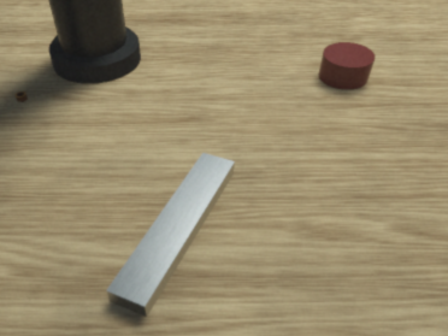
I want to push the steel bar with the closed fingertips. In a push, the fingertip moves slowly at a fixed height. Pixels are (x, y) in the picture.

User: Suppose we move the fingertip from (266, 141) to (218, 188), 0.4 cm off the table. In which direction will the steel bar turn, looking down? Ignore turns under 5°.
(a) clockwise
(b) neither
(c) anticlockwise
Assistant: b
